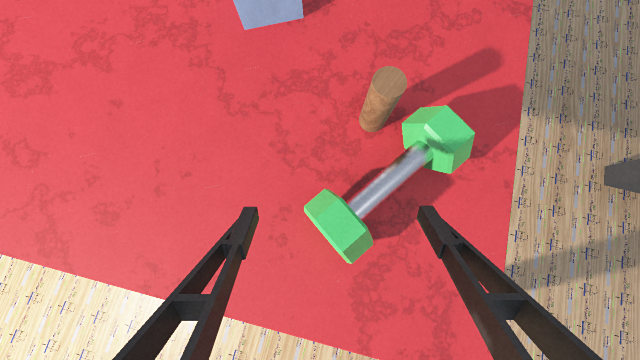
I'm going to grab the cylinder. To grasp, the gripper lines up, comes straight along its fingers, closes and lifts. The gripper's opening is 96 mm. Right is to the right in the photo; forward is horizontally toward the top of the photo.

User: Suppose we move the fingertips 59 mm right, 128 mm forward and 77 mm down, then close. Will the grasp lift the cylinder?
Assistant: Yes.

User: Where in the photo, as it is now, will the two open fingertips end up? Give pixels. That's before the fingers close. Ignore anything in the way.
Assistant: [342, 88] and [438, 88]

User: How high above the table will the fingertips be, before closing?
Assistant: 47 mm

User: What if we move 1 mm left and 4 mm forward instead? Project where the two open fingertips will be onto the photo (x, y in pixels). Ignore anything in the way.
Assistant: [257, 207] and [416, 206]

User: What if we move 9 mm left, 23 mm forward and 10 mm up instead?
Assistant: [240, 172] and [405, 171]
